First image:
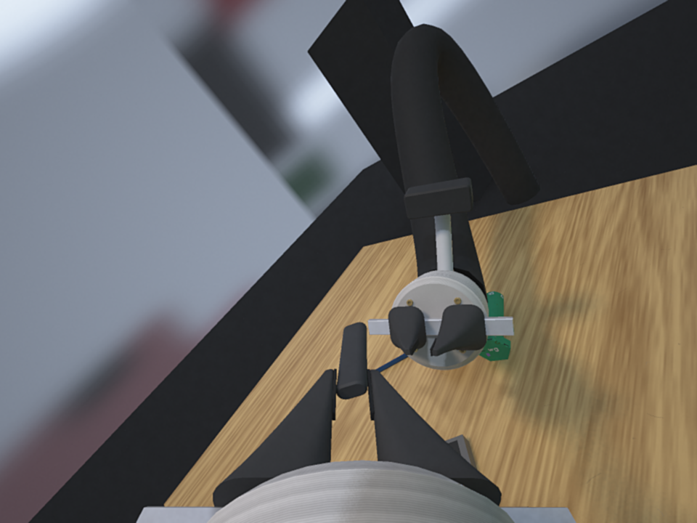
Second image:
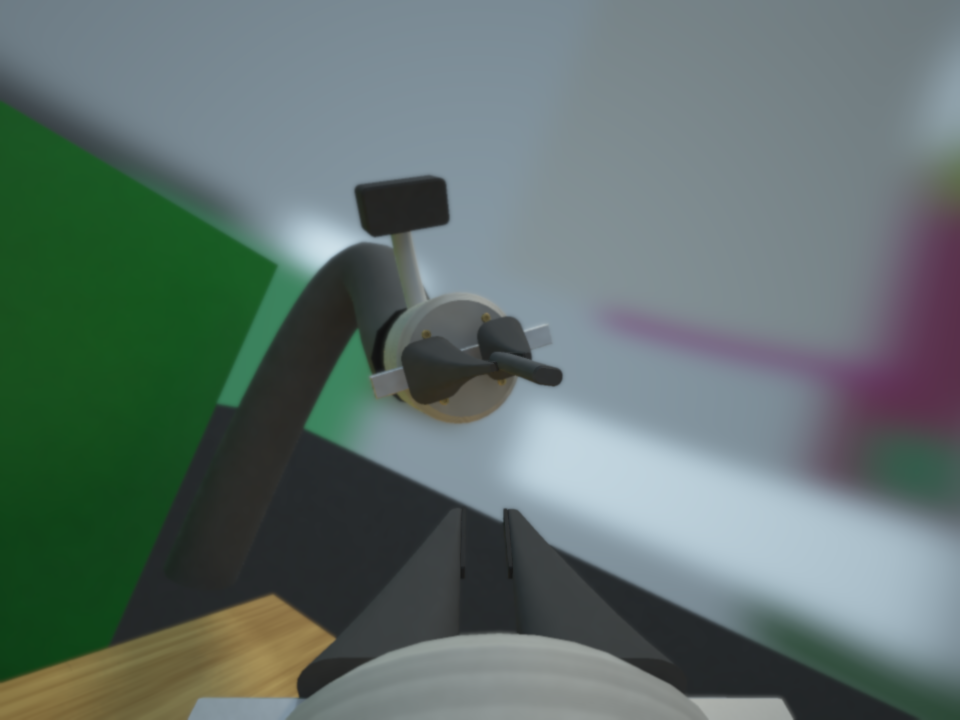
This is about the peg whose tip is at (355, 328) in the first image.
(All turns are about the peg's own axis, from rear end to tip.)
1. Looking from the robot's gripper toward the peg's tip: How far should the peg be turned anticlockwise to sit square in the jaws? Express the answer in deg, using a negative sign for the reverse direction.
-24

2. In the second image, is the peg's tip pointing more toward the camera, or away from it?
Toward

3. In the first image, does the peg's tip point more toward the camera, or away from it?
Away

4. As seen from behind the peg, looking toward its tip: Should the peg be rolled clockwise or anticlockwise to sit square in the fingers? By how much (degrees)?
24° clockwise

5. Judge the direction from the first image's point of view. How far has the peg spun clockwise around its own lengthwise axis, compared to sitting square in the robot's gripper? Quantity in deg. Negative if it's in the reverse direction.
-24

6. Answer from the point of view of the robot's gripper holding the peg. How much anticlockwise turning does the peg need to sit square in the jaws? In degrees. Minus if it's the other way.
-24
